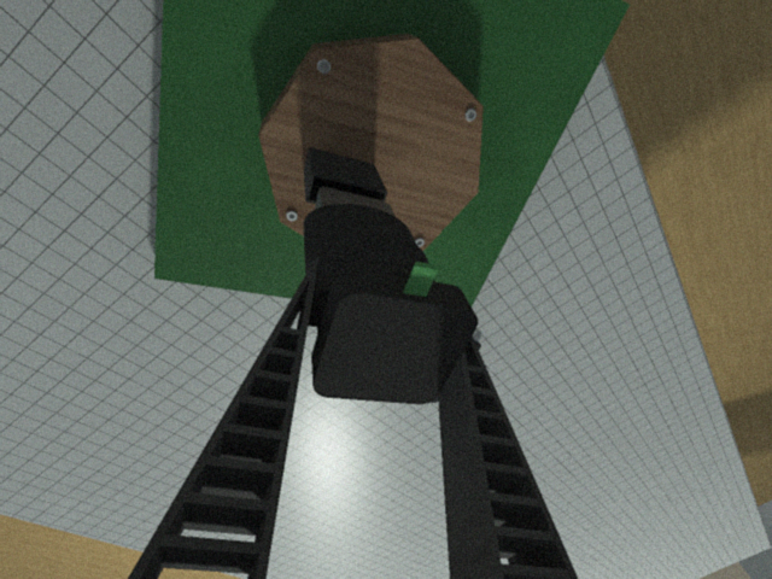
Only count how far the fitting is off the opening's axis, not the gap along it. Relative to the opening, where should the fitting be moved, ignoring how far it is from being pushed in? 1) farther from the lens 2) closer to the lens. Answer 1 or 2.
2
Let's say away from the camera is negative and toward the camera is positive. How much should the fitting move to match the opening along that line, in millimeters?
+1.8 mm
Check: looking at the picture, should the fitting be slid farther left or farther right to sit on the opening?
Farther left
